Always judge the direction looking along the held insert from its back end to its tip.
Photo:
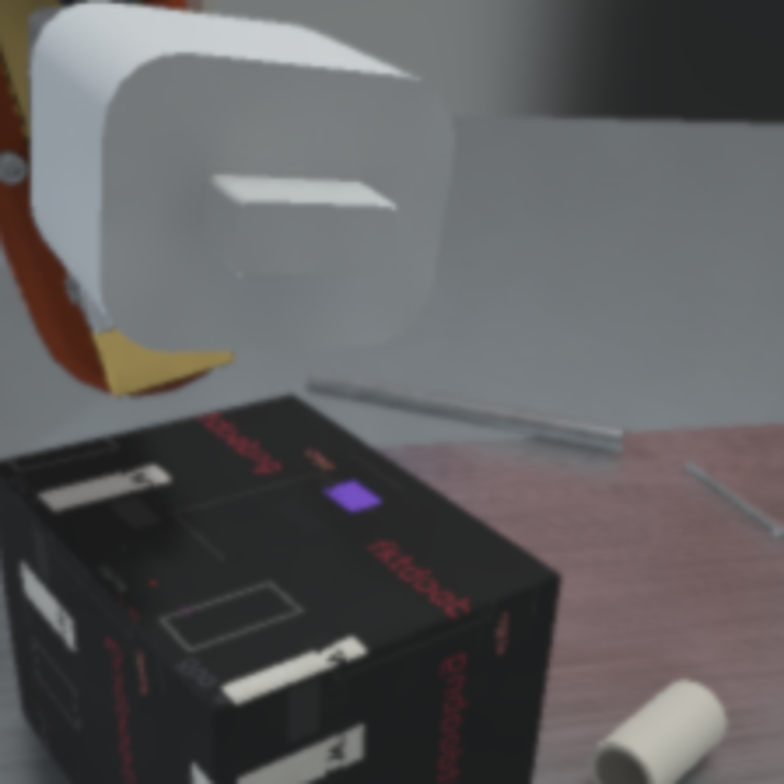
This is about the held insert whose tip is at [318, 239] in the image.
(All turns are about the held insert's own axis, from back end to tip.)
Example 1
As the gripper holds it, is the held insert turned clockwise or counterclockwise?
Counterclockwise
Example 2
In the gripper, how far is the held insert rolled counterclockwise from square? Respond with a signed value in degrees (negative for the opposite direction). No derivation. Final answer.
+18
